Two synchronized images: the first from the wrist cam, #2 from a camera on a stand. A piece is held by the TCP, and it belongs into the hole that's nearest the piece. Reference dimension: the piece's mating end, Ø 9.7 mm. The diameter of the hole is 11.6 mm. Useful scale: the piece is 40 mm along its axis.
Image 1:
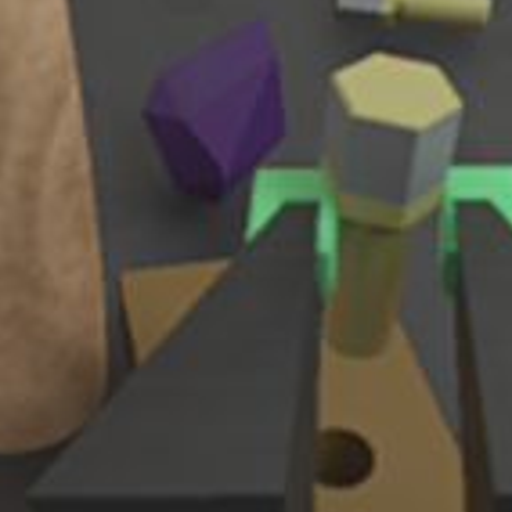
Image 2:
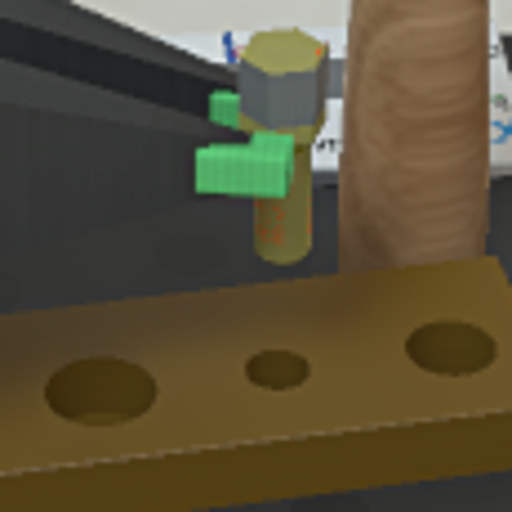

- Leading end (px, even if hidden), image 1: (356, 339)
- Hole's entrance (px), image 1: (337, 457)
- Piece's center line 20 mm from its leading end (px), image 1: (374, 227)
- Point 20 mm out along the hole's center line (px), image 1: (352, 367)
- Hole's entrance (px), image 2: (277, 369)
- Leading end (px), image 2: (282, 251)
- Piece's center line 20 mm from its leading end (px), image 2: (283, 153)
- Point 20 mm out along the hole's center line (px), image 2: (278, 275)
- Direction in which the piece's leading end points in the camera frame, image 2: [0.02, 0.85, 0.52]
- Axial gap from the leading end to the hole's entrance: 25.0 mm
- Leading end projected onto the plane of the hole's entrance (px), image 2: (281, 369)
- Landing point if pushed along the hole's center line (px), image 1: (337, 454)

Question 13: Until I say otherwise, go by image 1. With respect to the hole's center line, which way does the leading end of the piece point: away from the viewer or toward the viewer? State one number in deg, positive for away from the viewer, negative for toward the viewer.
0
